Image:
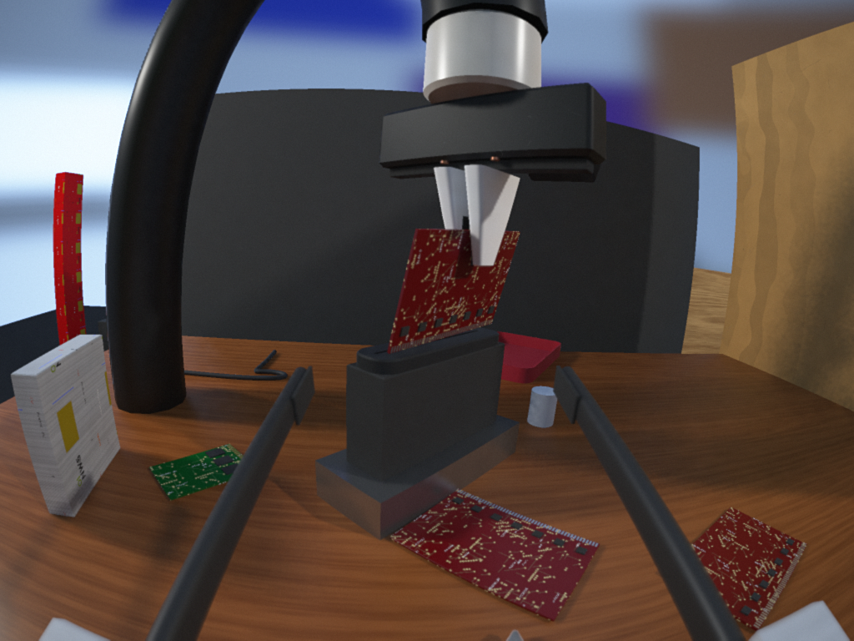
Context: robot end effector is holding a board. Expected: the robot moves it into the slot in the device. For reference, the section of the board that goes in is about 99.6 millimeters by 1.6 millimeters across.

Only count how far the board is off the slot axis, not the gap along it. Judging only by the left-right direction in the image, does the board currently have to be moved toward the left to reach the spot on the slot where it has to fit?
Yes
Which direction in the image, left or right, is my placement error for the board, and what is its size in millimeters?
Right, 8.1 mm
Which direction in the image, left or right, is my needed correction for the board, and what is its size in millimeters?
Left, 8.1 mm
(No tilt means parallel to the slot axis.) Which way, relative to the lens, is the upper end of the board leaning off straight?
Toward the lens
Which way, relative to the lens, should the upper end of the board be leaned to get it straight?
Away from the lens
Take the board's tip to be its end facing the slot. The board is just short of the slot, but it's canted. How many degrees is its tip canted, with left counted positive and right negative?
+11°
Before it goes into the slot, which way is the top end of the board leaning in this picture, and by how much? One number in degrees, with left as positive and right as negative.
-11°
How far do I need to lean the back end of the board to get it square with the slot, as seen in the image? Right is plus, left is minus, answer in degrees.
-11°
